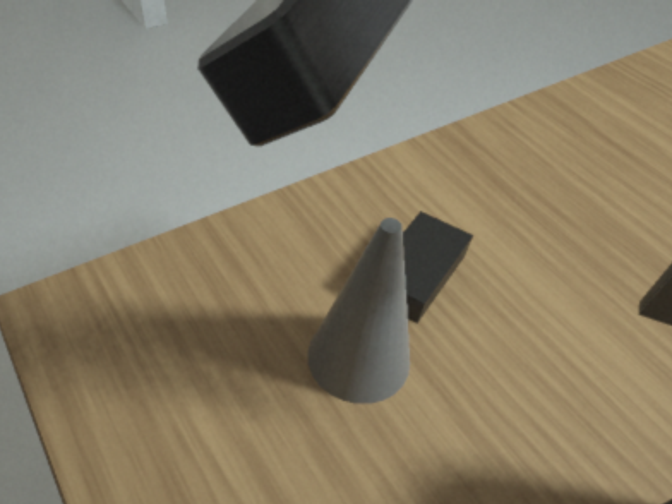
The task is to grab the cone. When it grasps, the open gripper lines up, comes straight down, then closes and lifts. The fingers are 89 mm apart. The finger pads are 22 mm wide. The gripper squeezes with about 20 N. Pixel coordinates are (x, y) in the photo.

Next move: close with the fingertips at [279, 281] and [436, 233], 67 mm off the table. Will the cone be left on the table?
Yes.
